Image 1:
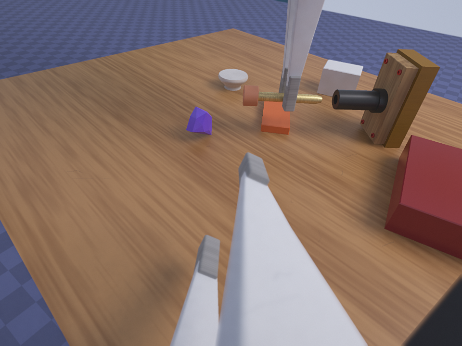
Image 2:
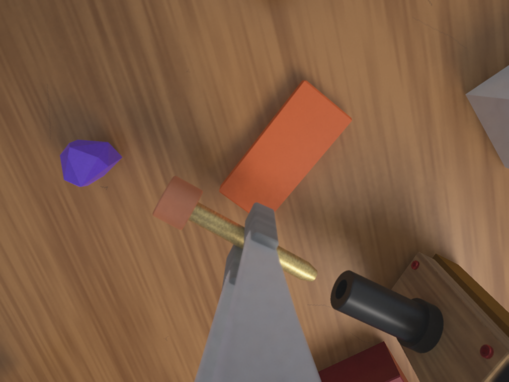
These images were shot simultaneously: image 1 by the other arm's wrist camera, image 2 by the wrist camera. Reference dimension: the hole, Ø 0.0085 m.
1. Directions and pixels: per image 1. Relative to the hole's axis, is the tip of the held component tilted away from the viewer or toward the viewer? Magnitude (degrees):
3° toward
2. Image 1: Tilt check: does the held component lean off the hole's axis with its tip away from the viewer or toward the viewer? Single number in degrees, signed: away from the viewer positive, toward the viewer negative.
-3
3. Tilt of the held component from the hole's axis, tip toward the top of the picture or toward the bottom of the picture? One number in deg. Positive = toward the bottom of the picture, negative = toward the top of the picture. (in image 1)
1
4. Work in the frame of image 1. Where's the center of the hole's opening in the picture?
[335, 99]
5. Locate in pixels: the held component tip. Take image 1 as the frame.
[321, 99]
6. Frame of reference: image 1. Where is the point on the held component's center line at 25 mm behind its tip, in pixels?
[292, 98]
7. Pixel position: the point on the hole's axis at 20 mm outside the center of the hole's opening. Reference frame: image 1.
[313, 98]
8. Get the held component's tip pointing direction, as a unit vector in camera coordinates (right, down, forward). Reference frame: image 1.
[1.00, 0.05, 0.02]
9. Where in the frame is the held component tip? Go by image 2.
[313, 275]
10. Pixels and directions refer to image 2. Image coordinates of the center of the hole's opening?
[341, 289]
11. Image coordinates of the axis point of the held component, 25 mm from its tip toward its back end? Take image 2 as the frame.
[260, 247]
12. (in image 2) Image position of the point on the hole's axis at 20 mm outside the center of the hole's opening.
[298, 269]
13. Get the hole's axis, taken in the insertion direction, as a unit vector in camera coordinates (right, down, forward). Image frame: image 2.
[0.89, 0.43, 0.14]
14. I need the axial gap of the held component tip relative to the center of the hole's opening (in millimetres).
12.7
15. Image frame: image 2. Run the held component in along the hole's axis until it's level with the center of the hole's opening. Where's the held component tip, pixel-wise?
[340, 288]
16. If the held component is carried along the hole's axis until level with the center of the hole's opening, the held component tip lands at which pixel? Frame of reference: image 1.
[335, 100]
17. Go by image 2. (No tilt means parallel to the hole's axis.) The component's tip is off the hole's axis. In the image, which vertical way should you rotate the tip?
Up
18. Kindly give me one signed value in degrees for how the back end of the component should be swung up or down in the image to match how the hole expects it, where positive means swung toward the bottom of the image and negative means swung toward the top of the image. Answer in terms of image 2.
+3°
